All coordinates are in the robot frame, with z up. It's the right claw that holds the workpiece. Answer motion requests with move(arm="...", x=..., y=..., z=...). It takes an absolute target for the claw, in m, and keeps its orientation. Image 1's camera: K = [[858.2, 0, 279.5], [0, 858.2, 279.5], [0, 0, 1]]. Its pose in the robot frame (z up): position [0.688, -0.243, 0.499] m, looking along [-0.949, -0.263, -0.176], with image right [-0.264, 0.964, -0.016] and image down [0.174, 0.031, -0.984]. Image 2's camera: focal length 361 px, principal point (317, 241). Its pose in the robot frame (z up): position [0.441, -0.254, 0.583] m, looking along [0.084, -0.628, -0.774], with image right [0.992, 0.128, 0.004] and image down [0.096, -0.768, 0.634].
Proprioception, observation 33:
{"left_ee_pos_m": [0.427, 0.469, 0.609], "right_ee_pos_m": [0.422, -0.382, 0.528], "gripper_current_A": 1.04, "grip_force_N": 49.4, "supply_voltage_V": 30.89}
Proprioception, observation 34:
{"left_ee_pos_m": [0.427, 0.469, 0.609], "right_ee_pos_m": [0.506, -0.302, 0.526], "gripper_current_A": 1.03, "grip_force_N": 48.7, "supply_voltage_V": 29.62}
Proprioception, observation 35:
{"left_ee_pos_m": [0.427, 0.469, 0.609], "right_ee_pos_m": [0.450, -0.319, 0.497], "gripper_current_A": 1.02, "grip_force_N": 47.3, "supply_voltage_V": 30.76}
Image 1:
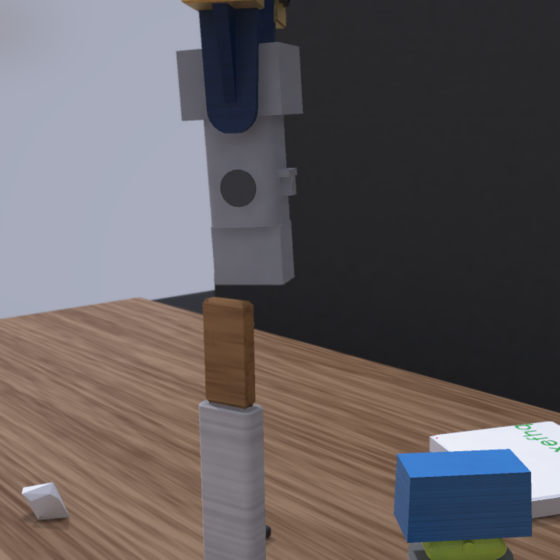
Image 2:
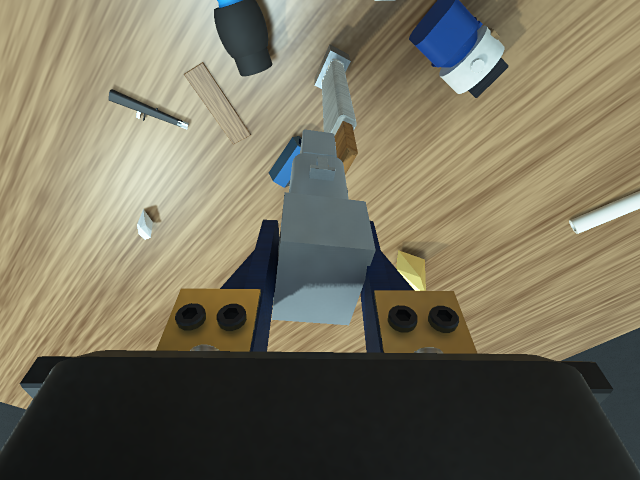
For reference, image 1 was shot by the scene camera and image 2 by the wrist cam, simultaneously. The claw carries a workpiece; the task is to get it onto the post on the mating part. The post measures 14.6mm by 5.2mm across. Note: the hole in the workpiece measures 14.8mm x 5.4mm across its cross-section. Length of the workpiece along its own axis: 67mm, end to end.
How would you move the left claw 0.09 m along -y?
move(arm="left", x=0.427, y=0.379, z=0.609)

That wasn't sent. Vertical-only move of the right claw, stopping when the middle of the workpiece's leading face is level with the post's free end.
move(arm="right", x=0.450, y=-0.319, z=0.494)
